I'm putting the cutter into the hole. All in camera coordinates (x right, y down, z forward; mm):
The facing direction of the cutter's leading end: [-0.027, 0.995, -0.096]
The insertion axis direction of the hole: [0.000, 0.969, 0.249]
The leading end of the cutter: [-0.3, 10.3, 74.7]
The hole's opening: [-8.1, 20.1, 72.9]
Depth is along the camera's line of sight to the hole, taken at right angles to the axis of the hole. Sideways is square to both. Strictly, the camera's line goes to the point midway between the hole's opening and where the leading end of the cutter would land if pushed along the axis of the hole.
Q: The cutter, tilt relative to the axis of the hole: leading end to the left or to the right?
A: left
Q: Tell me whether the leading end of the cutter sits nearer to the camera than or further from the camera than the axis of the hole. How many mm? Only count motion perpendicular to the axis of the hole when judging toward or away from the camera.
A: 3.6 mm further
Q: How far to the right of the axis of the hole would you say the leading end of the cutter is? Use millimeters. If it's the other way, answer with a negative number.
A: 8.1
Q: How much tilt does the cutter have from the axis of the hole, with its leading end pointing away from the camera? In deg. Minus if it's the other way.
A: -20
